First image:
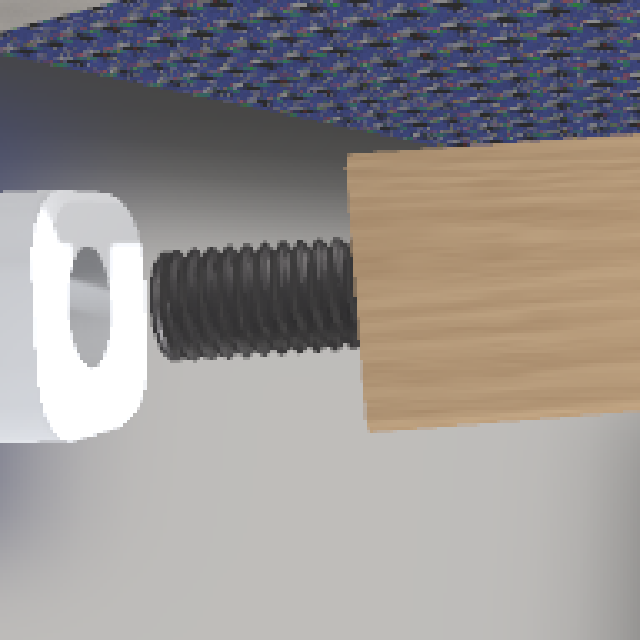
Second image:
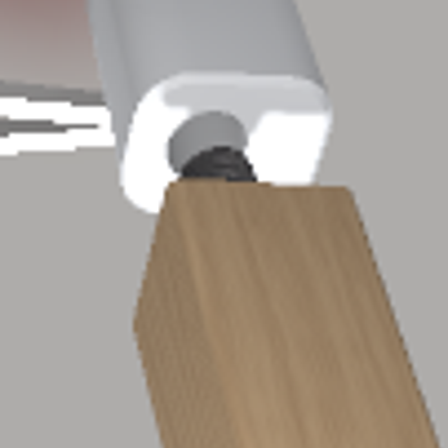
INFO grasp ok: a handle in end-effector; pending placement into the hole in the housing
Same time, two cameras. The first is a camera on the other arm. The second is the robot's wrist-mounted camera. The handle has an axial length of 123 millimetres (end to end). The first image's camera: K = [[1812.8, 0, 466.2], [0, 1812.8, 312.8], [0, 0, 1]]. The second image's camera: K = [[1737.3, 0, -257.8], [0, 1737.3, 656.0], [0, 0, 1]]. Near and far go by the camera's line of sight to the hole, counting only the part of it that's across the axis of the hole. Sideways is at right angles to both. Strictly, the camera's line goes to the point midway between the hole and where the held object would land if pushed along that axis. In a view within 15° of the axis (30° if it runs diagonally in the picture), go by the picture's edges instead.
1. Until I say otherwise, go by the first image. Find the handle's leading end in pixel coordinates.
(166, 306)
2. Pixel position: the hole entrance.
(90, 306)
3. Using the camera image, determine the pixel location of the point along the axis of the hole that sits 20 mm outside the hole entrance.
(313, 298)
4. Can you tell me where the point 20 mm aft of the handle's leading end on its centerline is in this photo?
(392, 289)
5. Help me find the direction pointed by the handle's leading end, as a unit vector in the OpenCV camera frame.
[-0.99, 0.07, 0.15]
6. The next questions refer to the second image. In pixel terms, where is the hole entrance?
(206, 147)
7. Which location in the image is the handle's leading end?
(214, 178)
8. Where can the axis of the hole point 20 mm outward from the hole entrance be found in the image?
(230, 236)
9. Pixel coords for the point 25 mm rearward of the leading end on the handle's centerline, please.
(247, 290)
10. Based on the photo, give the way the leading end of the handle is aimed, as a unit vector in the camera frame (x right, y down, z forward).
[0.03, -0.73, 0.68]
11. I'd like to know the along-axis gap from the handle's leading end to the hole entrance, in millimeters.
6.9
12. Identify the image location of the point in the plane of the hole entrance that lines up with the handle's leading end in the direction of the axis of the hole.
(206, 148)
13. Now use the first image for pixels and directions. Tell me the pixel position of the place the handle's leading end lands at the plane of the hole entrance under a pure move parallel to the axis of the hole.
(90, 309)
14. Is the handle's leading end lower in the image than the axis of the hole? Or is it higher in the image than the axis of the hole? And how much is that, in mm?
0.3 mm lower
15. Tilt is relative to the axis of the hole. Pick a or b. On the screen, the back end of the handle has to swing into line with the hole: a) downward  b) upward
a
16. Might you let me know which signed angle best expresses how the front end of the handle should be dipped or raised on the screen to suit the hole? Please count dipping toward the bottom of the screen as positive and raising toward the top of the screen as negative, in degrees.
-2°
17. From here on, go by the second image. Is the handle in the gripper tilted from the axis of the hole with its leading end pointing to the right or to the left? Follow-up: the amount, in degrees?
1° left
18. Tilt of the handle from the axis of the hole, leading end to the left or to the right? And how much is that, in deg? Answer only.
1° left
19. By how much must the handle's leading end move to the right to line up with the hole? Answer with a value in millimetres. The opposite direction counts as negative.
0.1
